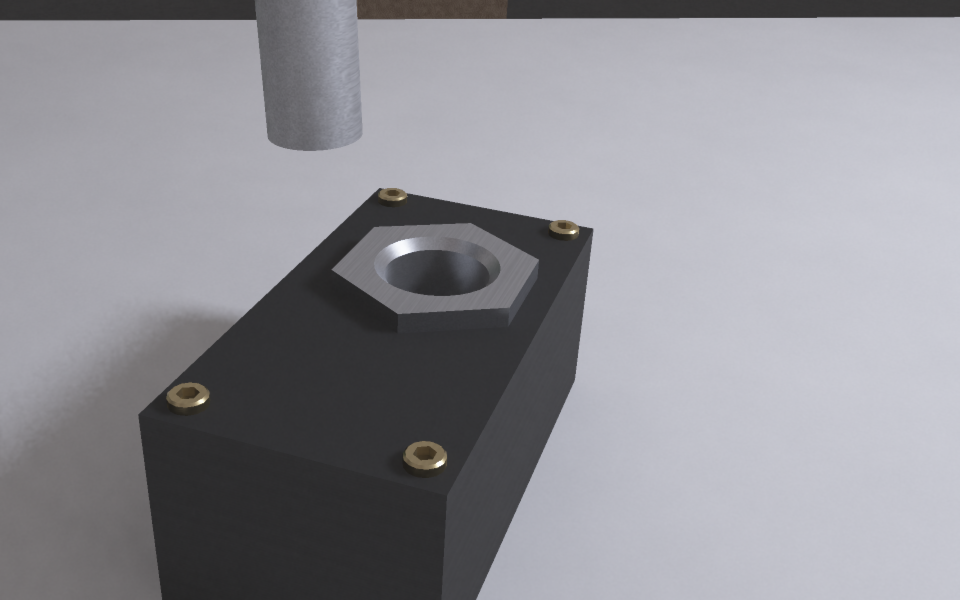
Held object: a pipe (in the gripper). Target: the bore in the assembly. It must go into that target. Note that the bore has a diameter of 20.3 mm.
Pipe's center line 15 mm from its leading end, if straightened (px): (313, 54)
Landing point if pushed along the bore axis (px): (317, 243)
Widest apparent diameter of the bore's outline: 105 px
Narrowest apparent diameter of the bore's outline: 49 px
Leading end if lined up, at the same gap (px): (442, 153)
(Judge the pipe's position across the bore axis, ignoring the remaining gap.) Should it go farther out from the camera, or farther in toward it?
Farther in toward the camera, 8.3 mm.
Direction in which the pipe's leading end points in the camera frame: [-0.01, 0.87, 0.49]
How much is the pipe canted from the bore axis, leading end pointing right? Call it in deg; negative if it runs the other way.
3
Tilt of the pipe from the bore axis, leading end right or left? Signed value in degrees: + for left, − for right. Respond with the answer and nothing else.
-3
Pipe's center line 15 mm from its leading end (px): (309, 54)
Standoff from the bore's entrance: 22.8 mm
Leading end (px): (315, 133)
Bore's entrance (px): (437, 264)
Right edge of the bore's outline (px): (489, 265)
